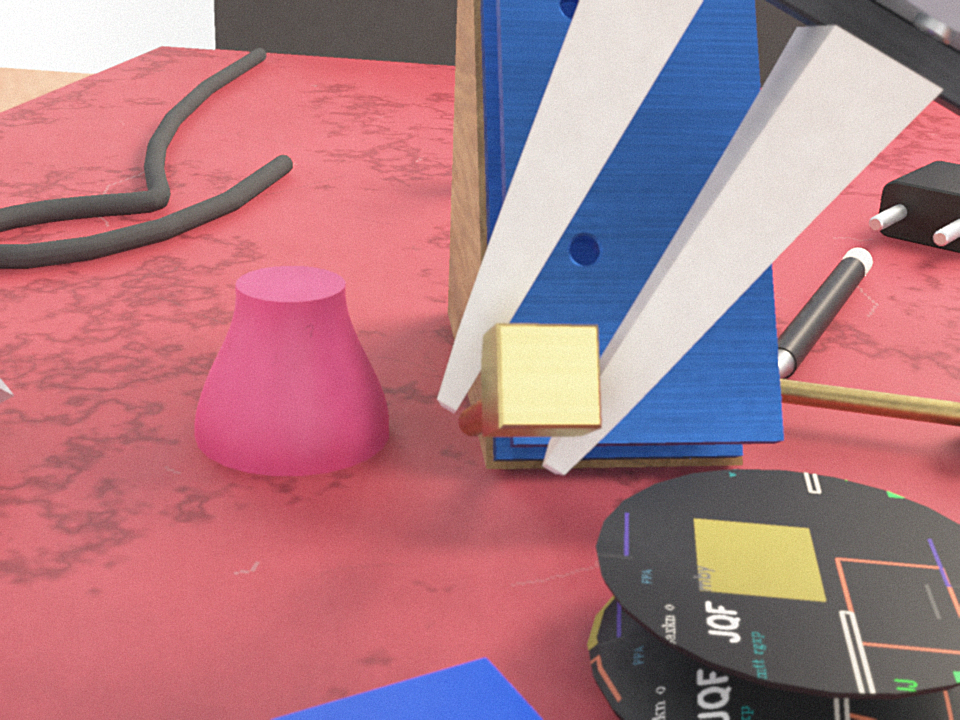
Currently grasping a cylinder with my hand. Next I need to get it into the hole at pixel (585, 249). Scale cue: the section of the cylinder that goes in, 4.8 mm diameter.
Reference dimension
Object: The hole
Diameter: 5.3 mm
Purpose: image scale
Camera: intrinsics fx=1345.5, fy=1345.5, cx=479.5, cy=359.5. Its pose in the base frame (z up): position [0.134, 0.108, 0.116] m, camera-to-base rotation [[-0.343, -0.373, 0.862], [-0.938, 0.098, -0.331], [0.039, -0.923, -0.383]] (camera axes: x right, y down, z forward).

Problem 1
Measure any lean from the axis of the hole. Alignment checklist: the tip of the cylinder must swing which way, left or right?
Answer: right

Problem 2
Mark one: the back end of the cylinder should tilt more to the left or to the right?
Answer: left

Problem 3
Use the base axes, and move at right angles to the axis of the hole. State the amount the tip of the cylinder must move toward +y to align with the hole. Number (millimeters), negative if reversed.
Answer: -24.0

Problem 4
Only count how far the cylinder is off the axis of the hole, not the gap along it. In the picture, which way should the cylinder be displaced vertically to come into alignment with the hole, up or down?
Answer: Up

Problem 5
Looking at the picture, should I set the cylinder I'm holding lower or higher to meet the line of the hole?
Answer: higher

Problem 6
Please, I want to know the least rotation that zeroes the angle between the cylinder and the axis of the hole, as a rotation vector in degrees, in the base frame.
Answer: [-3, 1, -4]

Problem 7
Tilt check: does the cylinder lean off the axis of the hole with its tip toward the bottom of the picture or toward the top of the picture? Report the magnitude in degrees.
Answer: 1° up

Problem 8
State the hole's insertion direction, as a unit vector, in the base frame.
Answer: [0.81, -0.20, -0.54]
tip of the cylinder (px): x=472, y=422
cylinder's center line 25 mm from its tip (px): x=505, y=402
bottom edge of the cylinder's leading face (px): x=472, y=436
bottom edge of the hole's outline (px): x=585, y=264
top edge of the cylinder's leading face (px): x=472, y=408
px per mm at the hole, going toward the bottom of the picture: 5.6
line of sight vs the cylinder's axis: 13°
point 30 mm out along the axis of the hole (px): x=622, y=198
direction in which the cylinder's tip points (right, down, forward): [-0.20, 0.16, 0.97]
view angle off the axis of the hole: 19°
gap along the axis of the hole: 1.9 mm
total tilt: 5°
